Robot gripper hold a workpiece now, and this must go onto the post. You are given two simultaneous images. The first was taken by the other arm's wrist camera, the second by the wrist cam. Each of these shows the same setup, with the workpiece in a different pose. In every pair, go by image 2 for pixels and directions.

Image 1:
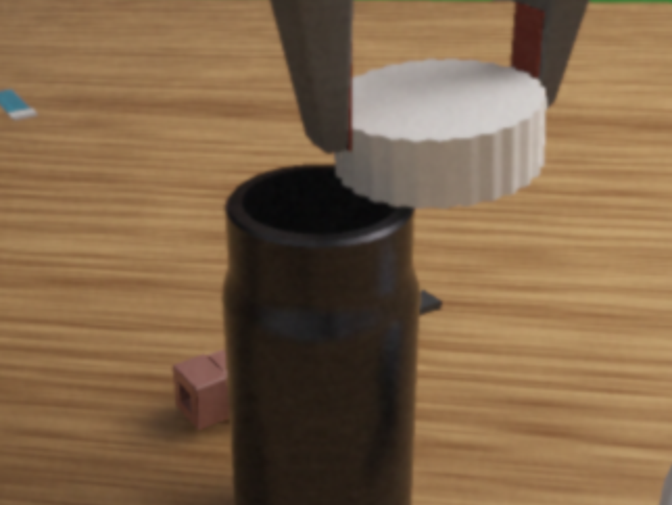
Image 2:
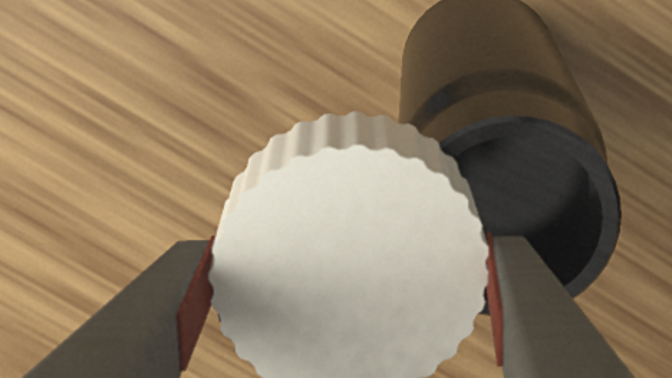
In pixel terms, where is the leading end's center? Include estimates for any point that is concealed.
[350, 232]

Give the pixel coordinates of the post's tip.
[512, 221]

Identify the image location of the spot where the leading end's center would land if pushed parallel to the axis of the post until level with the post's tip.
[351, 224]

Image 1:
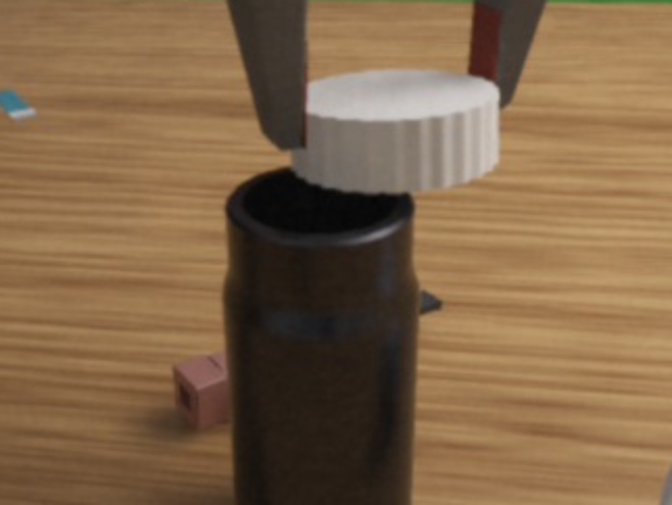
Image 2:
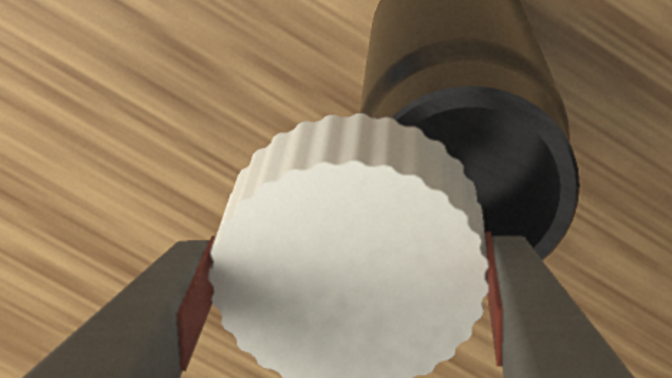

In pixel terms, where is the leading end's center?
[355, 226]

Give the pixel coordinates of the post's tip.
[469, 192]

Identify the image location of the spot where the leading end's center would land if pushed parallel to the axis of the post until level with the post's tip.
[356, 217]

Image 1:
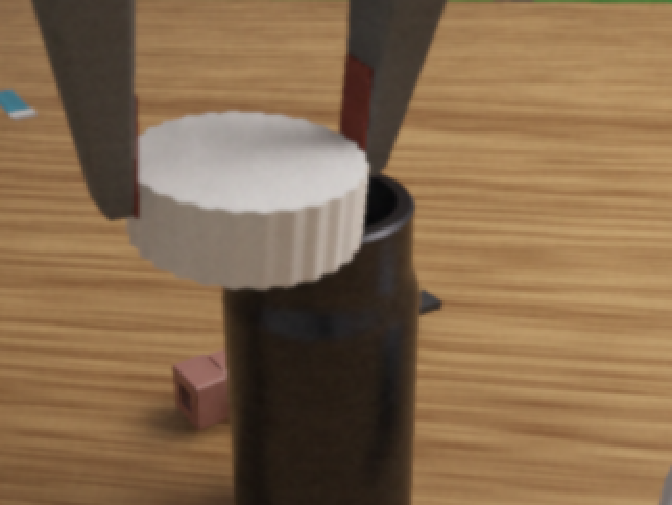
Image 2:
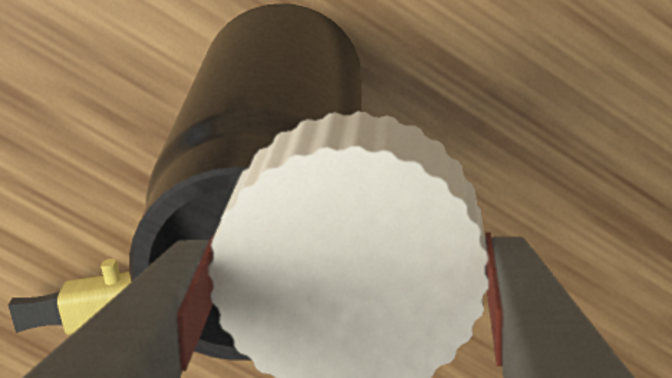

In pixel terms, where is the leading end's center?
[355, 232]

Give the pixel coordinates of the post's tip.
[241, 269]

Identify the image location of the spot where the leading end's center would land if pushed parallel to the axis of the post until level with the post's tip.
[355, 225]
